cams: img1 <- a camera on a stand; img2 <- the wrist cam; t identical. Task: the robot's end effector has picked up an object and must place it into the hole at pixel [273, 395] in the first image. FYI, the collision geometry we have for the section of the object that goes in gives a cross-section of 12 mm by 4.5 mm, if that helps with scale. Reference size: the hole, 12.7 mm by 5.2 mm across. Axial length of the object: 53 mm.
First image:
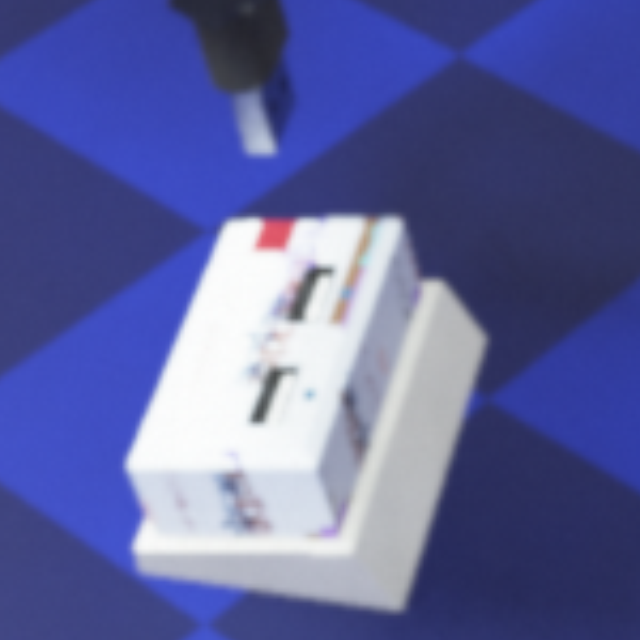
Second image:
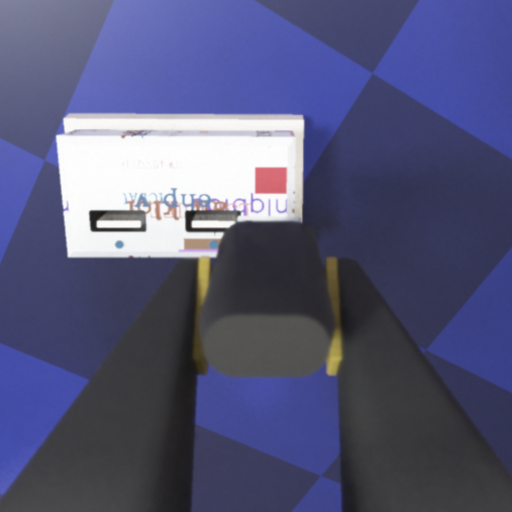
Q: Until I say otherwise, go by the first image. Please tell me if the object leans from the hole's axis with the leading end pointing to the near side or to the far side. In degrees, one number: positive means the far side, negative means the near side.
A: +0.5
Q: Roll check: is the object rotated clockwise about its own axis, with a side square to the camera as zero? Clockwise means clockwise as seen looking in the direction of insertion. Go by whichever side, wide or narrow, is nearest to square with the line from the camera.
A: Yes
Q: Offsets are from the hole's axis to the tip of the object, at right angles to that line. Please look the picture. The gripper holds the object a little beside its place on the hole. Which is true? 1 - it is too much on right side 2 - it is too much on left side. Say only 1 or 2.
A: 1
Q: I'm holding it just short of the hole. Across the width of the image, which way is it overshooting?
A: To the right.
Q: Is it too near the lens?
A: No
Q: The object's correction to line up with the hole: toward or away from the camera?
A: Toward
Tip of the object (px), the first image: (272, 127)
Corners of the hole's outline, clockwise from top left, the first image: (267, 364), (302, 364), (279, 427), (243, 427)
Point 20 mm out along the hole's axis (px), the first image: (235, 286)
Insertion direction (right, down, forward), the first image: [0.23, 0.71, 0.67]
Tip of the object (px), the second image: (269, 227)
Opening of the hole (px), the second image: (117, 221)
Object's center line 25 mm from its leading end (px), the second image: (268, 268)
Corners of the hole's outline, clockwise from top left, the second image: (88, 209), (145, 209), (147, 232), (90, 232)
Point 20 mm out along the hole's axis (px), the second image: (94, 246)
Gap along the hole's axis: 20 mm
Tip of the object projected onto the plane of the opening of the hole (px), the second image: (269, 204)
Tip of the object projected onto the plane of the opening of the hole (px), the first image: (307, 238)
